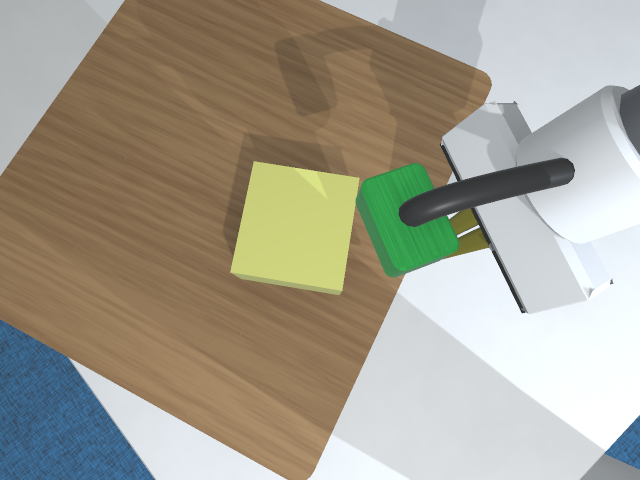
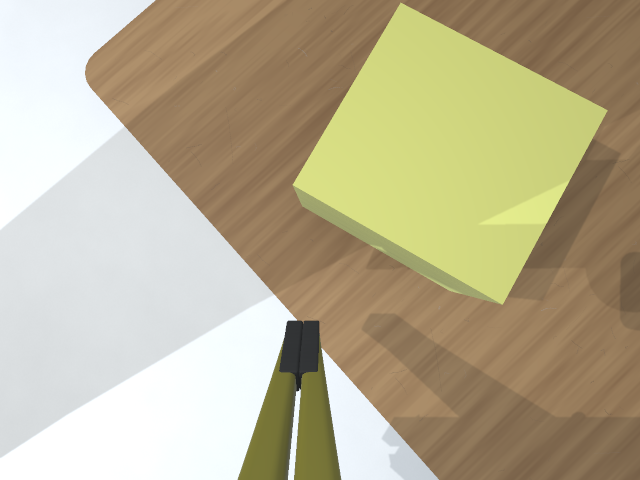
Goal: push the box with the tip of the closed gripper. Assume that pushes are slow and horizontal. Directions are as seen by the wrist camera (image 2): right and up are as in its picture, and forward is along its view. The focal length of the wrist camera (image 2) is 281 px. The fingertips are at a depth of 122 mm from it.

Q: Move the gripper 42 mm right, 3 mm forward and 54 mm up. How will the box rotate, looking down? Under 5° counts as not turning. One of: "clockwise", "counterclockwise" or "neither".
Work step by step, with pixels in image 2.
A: The push goes from (303, 329) to (398, 206).
In image 2, it goes mostly up.
The center of mass is at (428, 166). Projected to the push's height, it's at (442, 154).
The push's line passes through the center of mass.
Pushing up, through the center of mass, slides it with almost no turn.
Answer: neither
